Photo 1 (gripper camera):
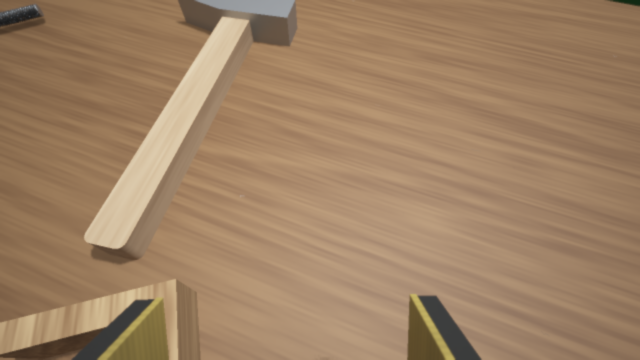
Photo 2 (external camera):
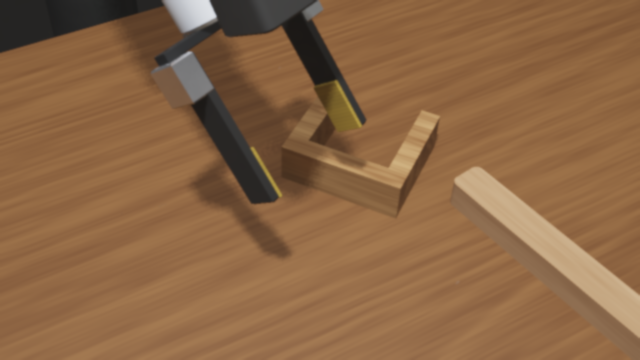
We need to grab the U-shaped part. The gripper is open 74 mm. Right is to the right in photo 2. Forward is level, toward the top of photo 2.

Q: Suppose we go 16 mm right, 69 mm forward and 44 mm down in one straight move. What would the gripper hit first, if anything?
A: Nothing
